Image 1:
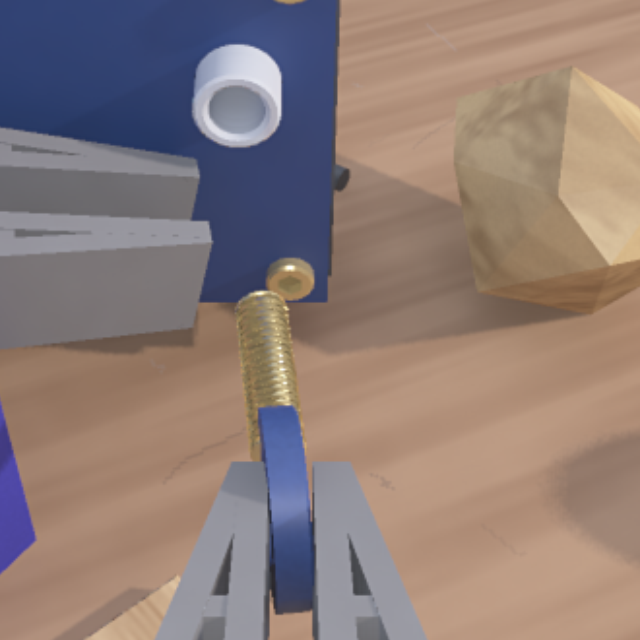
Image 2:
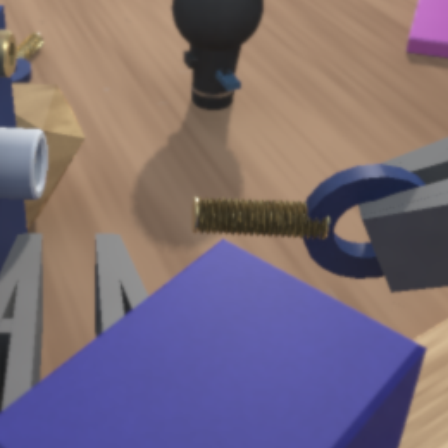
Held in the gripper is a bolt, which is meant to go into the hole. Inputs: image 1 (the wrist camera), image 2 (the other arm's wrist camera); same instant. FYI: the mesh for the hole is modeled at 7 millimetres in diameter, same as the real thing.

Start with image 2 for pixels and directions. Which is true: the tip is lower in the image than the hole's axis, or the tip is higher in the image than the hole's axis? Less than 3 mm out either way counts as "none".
lower
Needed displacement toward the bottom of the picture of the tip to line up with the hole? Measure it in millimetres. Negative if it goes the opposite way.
-6.2
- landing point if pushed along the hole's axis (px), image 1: x=264, y=179
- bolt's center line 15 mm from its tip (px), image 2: x=290, y=219
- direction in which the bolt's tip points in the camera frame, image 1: [-0.10, -0.74, 0.67]
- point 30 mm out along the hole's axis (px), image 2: x=242, y=176
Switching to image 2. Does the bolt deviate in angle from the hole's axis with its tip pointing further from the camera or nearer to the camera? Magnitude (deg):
7° nearer
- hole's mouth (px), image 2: x=40, y=165
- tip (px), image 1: x=261, y=307
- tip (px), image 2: x=193, y=215
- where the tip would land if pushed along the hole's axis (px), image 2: x=49, y=205
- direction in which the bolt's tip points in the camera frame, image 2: [-1.00, -0.04, 0.06]
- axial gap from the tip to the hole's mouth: 23.2 mm
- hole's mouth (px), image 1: x=236, y=113
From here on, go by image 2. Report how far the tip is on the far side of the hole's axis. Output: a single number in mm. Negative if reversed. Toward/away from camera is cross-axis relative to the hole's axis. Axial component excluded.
8.5
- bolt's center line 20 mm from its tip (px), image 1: x=278, y=451
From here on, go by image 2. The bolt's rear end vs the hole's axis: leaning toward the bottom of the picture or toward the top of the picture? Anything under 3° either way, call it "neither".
neither
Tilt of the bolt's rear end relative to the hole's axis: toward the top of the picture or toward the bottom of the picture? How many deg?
1° up
